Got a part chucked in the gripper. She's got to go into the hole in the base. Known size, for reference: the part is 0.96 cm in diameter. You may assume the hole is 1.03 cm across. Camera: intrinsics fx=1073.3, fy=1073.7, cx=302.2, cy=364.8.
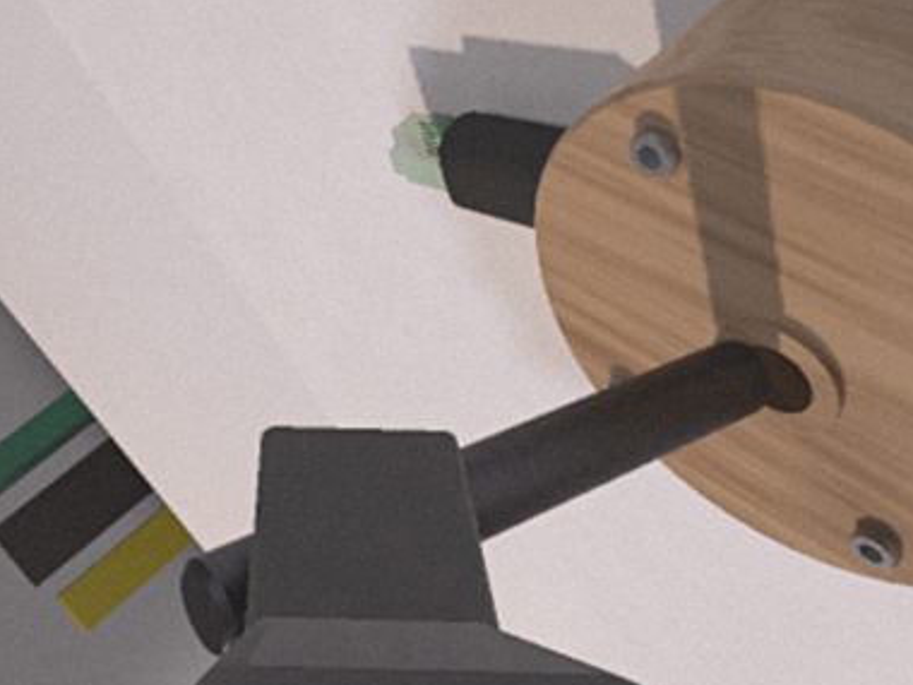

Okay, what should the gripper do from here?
Swing the part's tail end 14° right and 16° to the far side, pivoting on its tip. Shift the part 3 mm right and 1 mm to the near side. Then push it straight in.

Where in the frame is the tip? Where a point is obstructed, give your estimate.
(739, 376)

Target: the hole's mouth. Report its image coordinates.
(772, 379)

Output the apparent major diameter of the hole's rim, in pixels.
91 px

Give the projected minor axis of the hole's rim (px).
53 px

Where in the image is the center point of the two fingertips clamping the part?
(353, 518)

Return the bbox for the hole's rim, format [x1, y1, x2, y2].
[733, 344, 813, 413]

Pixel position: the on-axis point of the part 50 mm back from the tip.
(416, 518)

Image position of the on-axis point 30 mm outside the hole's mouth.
(615, 544)

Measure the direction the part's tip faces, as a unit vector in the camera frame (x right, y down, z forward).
[0.83, -0.27, 0.49]

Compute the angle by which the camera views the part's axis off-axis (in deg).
40°

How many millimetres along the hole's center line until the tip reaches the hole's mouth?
2 mm

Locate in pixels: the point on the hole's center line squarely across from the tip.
(764, 387)

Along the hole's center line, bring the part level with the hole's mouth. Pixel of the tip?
(747, 368)
